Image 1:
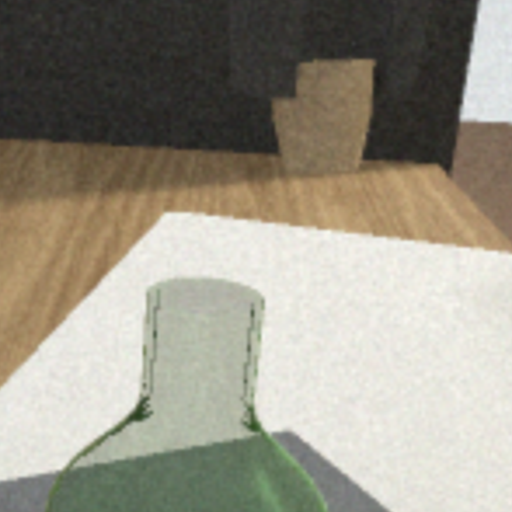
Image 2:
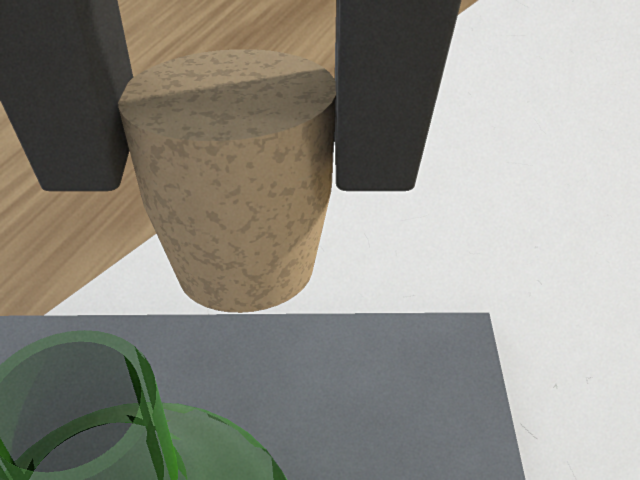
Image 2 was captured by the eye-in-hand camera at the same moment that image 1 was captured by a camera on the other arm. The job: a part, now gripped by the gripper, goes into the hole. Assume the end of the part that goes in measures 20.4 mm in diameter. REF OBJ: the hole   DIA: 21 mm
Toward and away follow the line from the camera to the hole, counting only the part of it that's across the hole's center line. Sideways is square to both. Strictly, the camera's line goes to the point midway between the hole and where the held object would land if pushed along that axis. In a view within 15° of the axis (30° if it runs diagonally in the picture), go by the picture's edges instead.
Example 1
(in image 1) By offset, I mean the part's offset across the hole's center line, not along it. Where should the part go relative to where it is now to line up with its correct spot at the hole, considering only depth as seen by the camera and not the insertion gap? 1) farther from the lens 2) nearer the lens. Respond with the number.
2
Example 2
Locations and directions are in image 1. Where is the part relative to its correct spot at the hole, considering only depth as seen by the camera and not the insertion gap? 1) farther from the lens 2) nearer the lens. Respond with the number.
1
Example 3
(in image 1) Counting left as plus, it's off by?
-21.8 mm
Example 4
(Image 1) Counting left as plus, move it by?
21.8 mm
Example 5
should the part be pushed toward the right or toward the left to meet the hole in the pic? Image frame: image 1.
toward the left
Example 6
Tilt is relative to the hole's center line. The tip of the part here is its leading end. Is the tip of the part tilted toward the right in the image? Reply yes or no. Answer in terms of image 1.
yes
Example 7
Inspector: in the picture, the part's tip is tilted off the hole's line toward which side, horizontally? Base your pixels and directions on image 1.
Right
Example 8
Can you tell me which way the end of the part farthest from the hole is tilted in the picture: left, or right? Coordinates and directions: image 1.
Left
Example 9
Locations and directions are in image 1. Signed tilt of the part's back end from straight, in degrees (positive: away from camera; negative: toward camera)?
+8°
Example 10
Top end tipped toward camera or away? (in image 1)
away
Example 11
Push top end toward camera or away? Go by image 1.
toward
